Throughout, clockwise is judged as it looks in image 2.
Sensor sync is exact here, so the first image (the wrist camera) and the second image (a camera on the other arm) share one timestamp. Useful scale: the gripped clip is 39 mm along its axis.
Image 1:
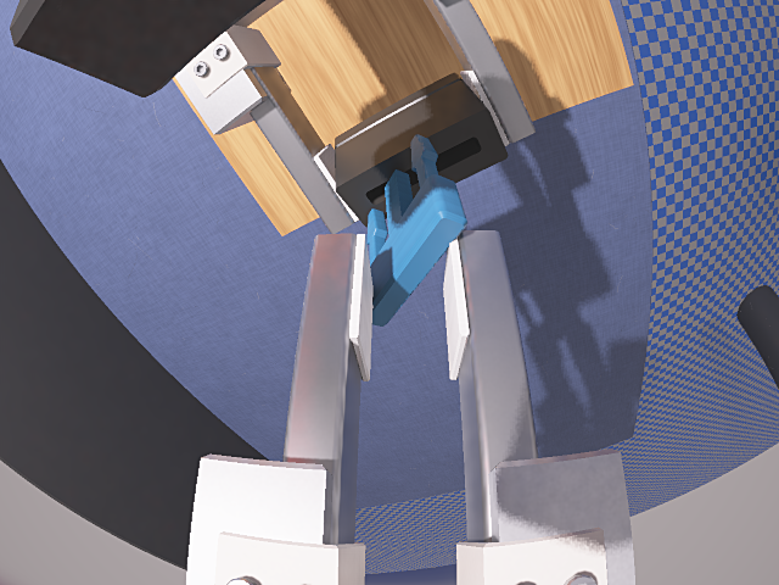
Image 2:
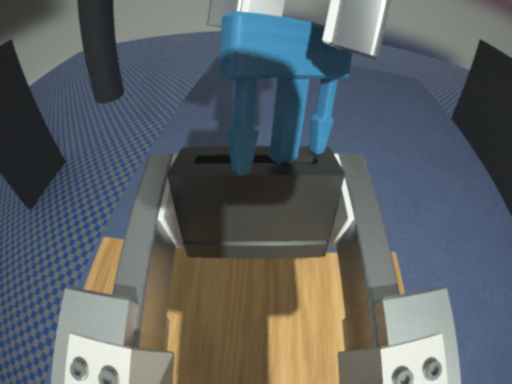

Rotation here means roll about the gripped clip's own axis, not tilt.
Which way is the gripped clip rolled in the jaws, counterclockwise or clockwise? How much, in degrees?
clockwise, 29 degrees
